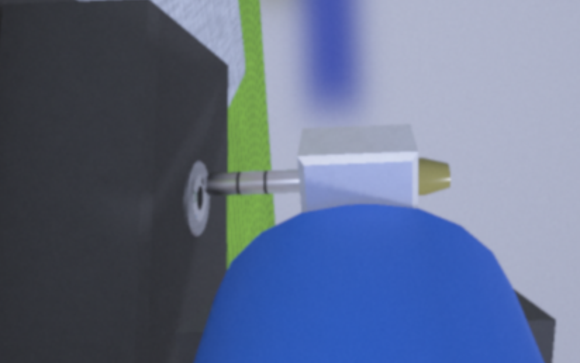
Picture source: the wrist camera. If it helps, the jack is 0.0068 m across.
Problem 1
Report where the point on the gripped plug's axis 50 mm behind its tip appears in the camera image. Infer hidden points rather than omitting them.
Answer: (384, 177)
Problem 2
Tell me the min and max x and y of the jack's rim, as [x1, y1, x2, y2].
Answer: [196, 185, 203, 210]
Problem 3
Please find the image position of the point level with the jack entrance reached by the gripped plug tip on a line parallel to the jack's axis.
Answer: (198, 184)
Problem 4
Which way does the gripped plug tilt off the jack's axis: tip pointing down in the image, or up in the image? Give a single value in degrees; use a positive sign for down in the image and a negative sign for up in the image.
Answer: 0
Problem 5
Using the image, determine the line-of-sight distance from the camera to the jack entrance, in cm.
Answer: 16.3 cm
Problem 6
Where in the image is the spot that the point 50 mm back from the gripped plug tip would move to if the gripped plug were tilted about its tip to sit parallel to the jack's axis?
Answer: (384, 177)
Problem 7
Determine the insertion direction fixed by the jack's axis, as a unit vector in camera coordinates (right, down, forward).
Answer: [-1.00, 0.04, 0.01]
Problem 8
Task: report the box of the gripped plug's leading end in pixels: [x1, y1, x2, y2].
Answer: [203, 176, 208, 192]
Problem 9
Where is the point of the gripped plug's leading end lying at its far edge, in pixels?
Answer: (208, 184)
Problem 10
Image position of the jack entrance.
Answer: (200, 197)
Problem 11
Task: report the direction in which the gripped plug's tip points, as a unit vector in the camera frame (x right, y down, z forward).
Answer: [-1.00, 0.04, 0.01]
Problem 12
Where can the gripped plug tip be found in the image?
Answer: (206, 184)
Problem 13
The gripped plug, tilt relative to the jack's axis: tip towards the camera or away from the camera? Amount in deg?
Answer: 0°
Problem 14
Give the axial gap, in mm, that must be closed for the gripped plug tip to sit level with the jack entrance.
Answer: 2 mm
